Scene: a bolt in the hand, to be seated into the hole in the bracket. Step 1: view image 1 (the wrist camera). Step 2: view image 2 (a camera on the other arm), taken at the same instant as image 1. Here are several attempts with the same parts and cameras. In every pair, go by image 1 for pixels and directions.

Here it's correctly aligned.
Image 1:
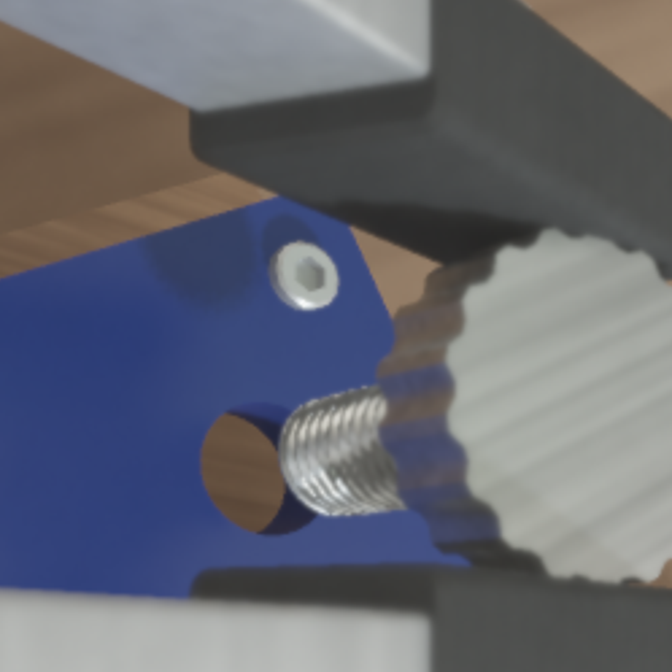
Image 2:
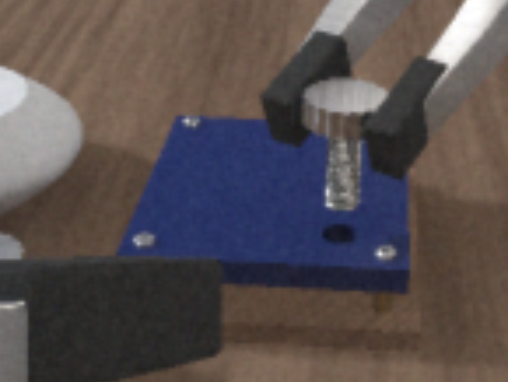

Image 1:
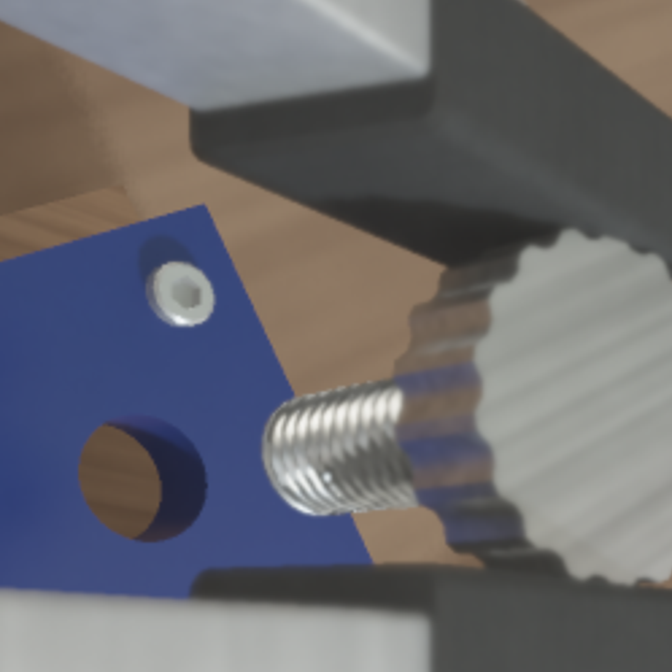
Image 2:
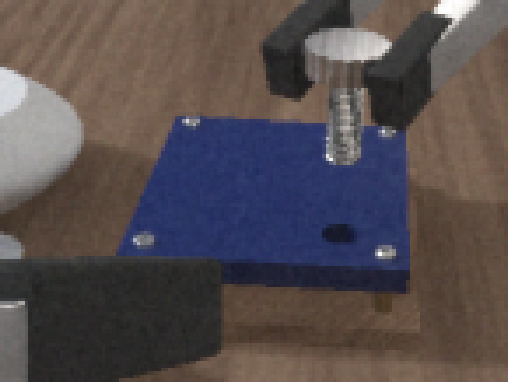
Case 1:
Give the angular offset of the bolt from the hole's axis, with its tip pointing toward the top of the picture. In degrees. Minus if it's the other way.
0
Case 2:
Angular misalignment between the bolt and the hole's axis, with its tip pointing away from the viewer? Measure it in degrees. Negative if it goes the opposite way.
0
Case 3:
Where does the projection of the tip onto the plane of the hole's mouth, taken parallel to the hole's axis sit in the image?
x=147, y=479

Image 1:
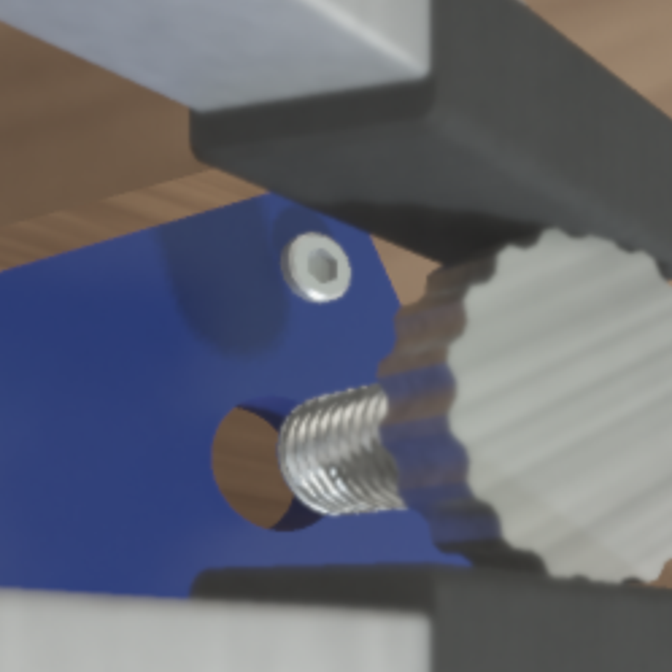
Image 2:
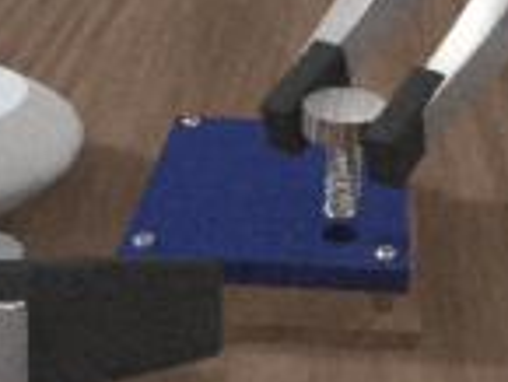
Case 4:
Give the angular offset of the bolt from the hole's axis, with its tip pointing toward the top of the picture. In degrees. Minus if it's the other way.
0
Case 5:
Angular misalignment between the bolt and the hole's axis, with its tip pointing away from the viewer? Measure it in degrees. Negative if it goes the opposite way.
0
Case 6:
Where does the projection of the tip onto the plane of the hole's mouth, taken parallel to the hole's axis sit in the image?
x=282, y=464

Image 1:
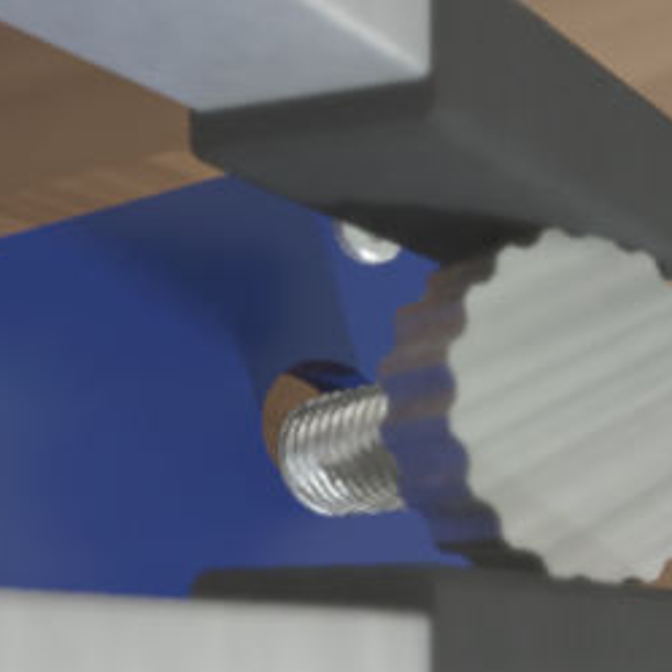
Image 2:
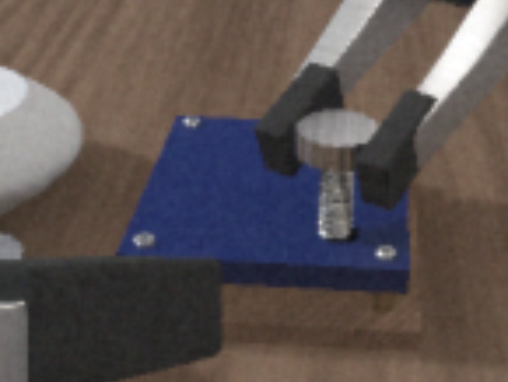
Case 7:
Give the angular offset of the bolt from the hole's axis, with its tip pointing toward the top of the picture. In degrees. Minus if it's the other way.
0
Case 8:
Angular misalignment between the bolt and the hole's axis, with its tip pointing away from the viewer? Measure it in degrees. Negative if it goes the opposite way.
0
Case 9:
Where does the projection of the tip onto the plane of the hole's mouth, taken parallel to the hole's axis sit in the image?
x=330, y=457

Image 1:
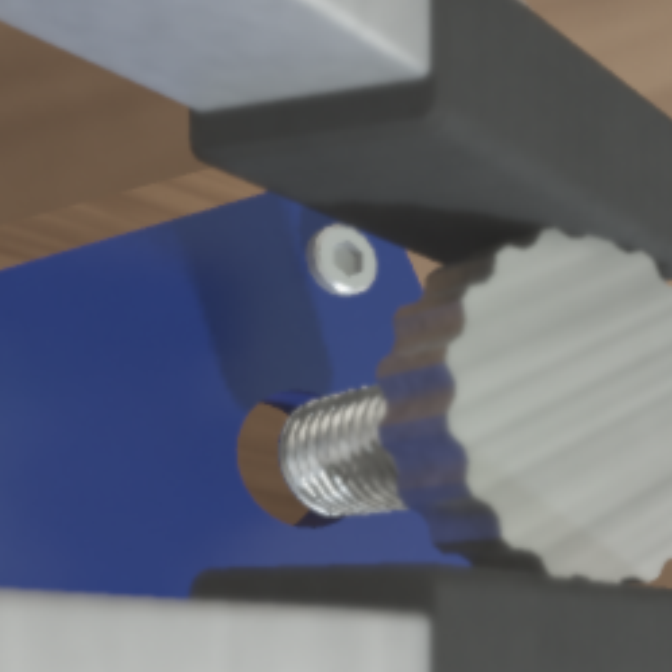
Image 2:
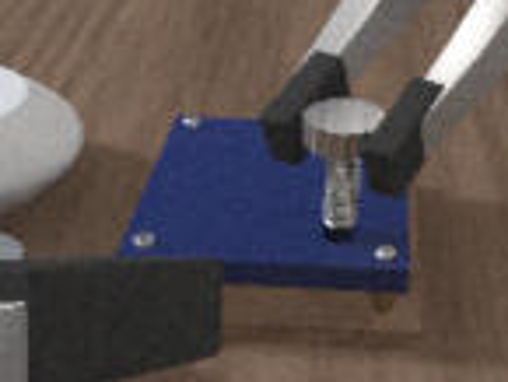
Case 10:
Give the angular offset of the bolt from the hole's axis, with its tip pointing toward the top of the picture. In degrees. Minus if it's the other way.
0
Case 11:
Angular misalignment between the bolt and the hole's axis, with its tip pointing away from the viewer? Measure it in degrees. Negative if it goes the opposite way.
0
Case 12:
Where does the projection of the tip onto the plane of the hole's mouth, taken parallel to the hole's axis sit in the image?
x=305, y=462

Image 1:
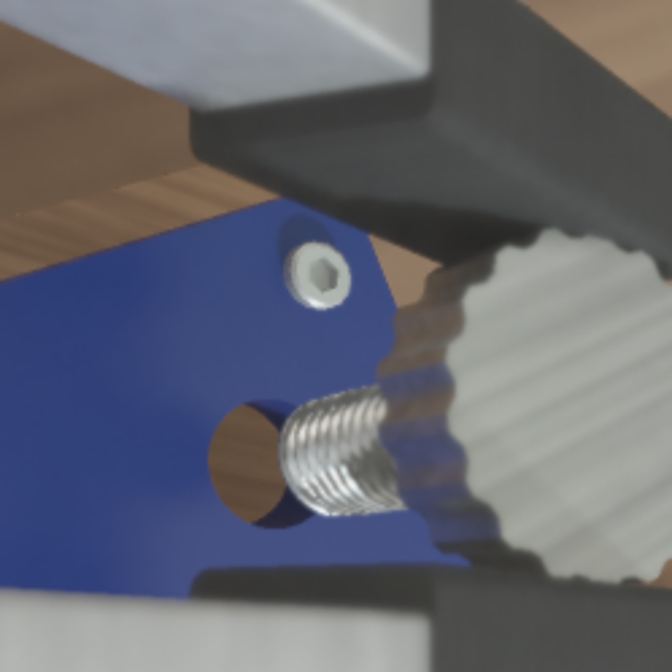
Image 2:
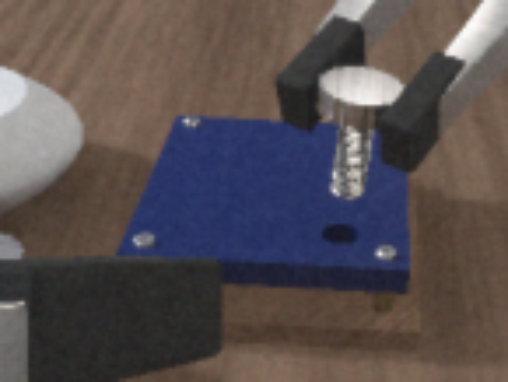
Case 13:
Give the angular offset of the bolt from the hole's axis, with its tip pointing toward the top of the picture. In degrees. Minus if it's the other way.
-5
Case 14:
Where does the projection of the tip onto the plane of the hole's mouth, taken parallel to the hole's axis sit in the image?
x=249, y=457
